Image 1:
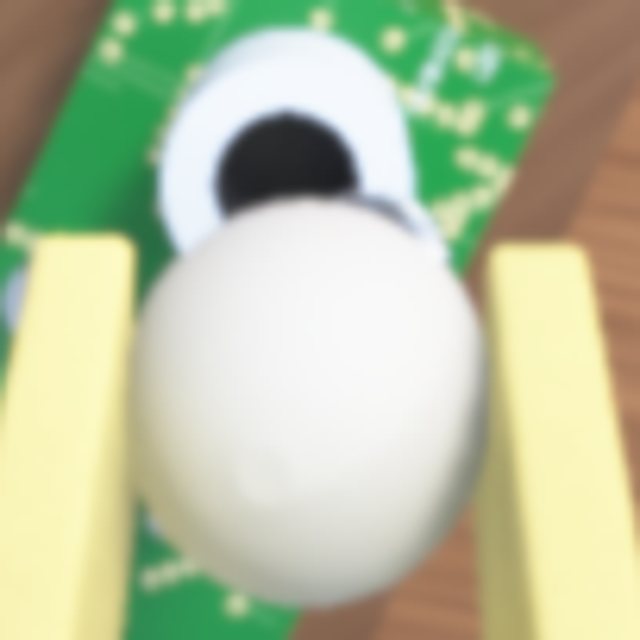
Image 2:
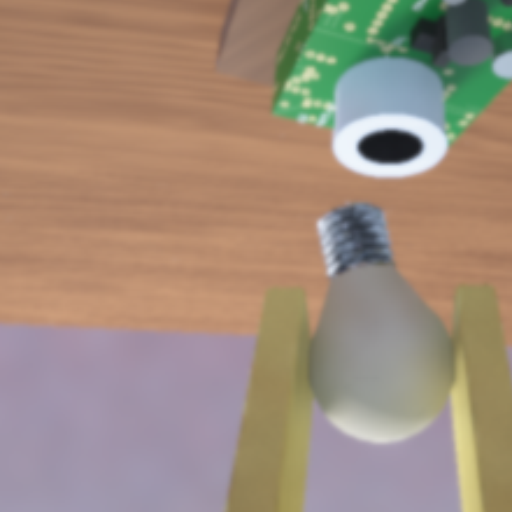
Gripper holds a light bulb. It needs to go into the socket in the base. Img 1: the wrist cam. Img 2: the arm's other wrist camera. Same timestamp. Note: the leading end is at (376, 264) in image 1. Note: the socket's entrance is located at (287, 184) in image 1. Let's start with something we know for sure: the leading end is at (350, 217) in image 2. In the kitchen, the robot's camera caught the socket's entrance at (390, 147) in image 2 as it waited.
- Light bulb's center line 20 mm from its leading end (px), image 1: (326, 359)
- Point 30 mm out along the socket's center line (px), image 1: (279, 308)
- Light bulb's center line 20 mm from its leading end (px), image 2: (373, 325)
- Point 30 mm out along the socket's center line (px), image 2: (393, 298)
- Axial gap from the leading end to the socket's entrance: 15.6 mm
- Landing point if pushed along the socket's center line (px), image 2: (351, 143)
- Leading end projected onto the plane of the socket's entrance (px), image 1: (371, 204)
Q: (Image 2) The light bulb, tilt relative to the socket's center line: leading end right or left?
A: Left
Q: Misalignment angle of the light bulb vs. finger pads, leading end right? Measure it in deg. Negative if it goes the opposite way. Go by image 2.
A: -11.4
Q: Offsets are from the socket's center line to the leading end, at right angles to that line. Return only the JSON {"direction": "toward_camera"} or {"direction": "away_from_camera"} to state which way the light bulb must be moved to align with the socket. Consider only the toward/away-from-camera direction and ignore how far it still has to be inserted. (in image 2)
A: {"direction": "away_from_camera"}
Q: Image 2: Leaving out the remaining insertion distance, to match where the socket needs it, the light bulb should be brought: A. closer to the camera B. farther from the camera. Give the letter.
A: B
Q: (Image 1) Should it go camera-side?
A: Yes.
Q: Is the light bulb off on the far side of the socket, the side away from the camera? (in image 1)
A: Yes
